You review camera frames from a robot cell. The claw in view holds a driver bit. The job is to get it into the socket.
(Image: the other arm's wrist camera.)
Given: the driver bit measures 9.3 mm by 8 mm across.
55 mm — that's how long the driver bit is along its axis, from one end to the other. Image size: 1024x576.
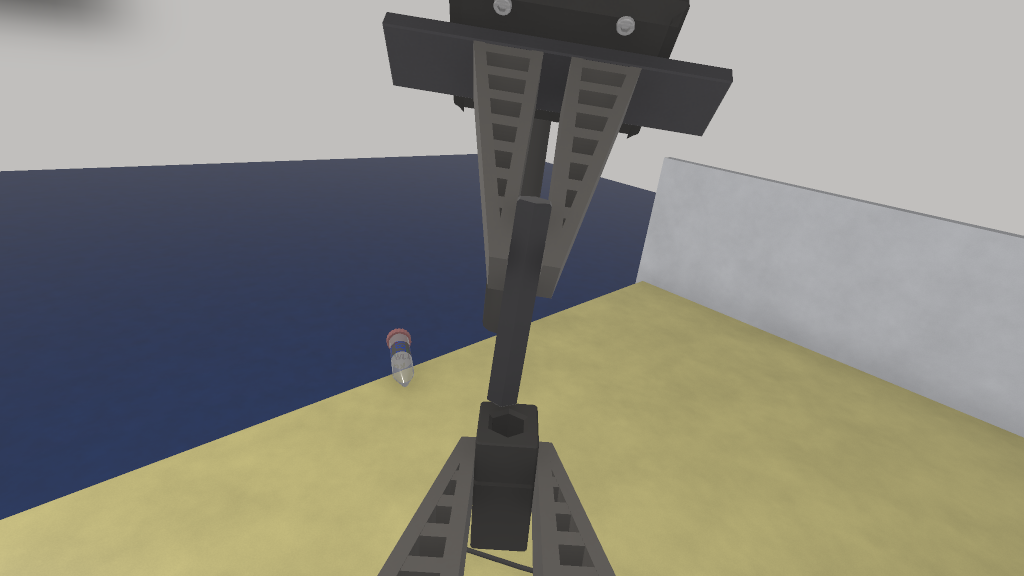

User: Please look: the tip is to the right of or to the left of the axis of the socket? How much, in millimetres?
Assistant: Left, 2 mm
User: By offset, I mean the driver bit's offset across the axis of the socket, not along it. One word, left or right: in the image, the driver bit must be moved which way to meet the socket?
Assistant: right
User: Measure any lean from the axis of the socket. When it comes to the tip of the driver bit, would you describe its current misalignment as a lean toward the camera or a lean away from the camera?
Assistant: Toward
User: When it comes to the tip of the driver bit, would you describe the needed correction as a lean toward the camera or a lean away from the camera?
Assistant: Away
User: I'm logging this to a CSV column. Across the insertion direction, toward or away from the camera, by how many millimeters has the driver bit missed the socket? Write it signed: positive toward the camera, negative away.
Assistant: -7
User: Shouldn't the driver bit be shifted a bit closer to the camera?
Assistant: Yes
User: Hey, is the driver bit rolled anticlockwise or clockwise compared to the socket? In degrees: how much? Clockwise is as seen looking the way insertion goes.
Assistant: Clockwise, 3°
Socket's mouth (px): (508, 422)
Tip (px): (502, 398)
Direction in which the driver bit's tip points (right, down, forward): [-0.15, 0.92, 0.37]
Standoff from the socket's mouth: 2 mm
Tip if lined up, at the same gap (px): (508, 416)
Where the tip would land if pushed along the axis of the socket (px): (501, 404)
